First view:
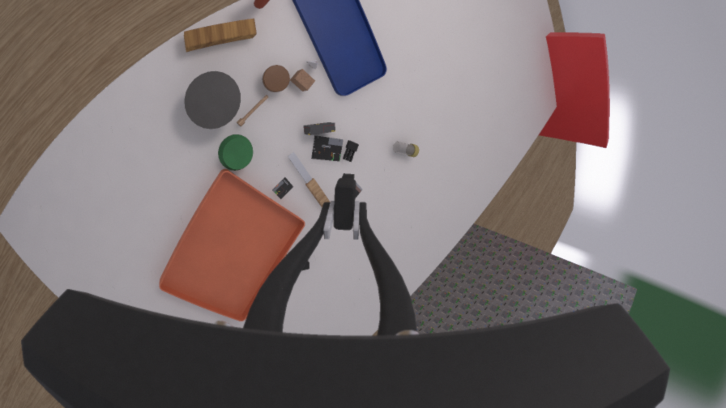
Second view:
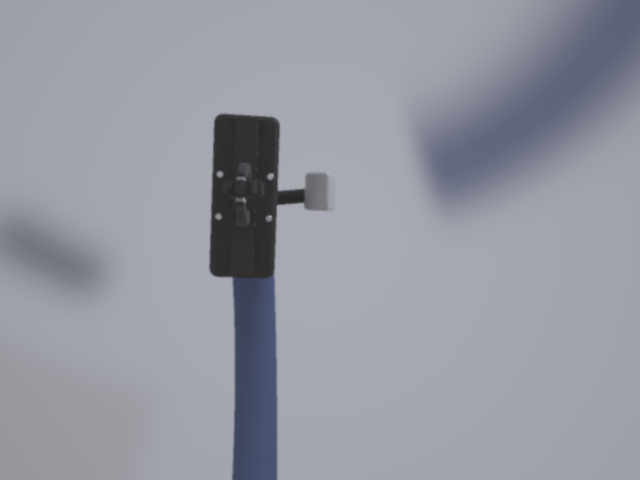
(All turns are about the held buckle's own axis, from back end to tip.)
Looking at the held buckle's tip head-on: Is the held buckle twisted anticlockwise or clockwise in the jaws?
Anticlockwise
